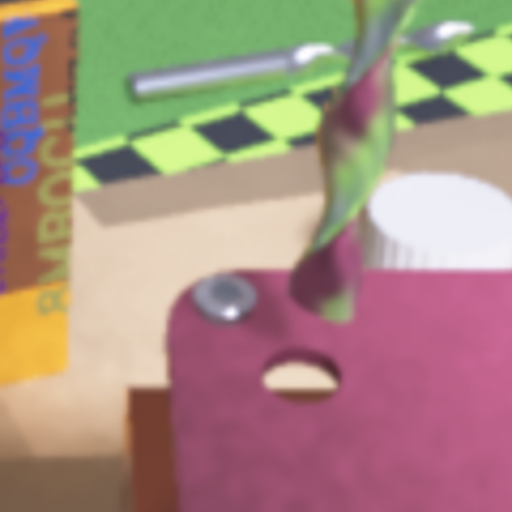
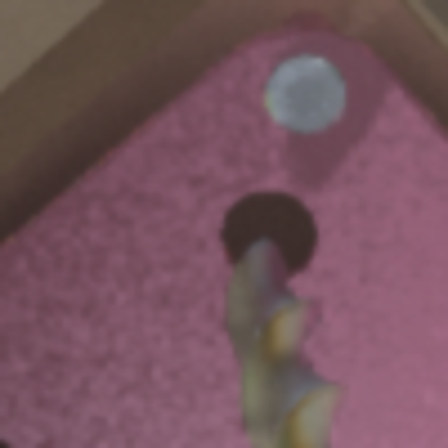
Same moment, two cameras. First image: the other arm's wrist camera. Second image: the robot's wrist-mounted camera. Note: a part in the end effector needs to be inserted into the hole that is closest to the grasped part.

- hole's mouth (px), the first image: [302, 375]
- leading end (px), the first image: [320, 305]
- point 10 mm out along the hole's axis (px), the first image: [315, 294]
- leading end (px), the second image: [266, 283]
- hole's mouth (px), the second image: [269, 236]
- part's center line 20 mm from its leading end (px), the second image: [290, 379]
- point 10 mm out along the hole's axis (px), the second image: [266, 278]
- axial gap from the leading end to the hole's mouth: 9 mm
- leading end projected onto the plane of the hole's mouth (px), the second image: [269, 245]
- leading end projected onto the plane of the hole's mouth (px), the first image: [308, 378]

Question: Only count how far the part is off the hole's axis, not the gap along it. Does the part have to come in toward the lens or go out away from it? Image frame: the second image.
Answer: in

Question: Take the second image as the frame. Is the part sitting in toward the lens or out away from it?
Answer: out

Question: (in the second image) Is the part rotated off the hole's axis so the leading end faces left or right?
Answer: left

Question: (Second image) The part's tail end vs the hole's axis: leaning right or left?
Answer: right

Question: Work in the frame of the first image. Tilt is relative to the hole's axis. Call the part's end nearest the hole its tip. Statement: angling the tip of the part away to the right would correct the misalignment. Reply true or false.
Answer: true

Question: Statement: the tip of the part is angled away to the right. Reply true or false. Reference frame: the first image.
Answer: false
